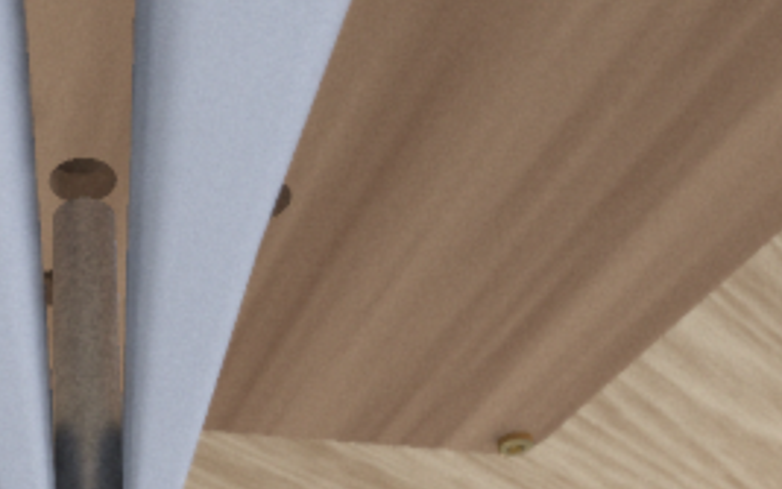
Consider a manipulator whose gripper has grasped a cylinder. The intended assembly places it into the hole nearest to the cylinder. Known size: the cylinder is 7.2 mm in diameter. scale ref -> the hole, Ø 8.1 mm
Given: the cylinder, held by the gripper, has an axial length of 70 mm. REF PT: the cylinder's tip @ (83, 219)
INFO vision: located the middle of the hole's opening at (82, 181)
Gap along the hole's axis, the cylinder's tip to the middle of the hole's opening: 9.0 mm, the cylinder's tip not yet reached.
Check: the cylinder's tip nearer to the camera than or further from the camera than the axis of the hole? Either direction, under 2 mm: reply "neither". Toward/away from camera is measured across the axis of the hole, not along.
Nearer

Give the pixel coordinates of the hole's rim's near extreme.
(82, 157)

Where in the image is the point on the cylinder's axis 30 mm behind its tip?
(88, 458)

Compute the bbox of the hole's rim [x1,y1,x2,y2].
[48, 157, 116, 203]

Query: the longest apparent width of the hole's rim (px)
68 px

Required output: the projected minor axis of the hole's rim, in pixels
45 px

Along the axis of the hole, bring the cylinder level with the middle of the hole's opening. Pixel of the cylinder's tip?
(82, 153)

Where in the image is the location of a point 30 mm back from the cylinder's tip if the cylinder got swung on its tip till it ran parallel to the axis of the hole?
(88, 458)
